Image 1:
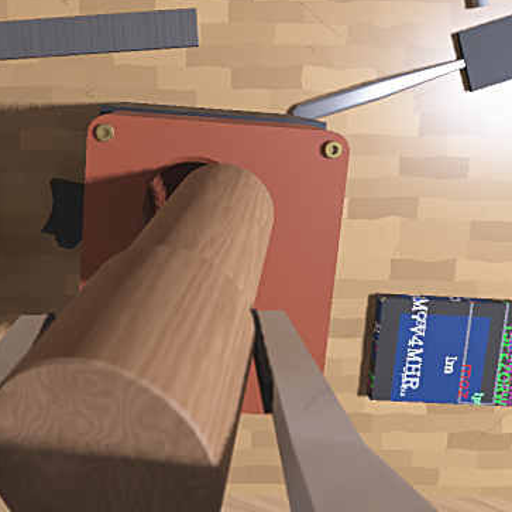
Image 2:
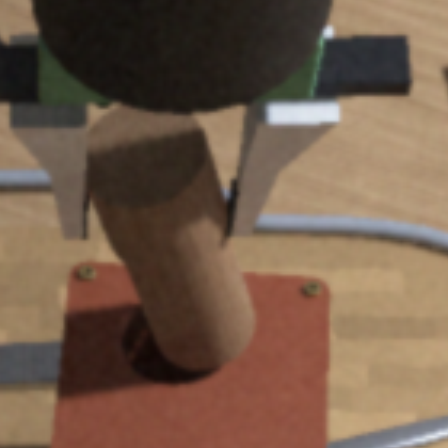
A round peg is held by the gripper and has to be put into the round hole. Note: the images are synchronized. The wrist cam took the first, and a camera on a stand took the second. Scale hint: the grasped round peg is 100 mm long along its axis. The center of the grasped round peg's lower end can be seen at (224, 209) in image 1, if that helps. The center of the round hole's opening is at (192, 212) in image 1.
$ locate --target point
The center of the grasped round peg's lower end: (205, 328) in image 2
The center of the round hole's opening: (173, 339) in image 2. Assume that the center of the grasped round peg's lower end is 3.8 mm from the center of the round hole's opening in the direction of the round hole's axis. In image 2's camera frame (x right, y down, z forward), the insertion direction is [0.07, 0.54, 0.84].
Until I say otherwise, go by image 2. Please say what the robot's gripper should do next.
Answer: Tilt the round peg's rear end 13° right and 10° away from the camera, pivoting on its leading end. Shift the round peg 9.4 mm left and 2.7 mm towards the camera. Then push it straight in.
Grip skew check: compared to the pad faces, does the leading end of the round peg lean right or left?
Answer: right
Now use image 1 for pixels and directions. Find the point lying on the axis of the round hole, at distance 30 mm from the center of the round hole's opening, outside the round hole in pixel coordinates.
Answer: (194, 237)
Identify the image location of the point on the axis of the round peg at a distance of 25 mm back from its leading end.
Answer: (207, 242)
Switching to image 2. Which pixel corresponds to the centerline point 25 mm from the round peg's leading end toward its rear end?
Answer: (191, 289)
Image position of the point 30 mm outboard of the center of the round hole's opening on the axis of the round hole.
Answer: (179, 279)
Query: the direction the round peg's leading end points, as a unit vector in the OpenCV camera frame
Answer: [0.32, 0.40, 0.86]
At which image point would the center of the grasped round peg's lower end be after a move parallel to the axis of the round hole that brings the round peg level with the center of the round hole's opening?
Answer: (204, 335)
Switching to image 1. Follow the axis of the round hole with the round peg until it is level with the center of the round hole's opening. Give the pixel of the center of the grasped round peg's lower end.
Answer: (223, 206)
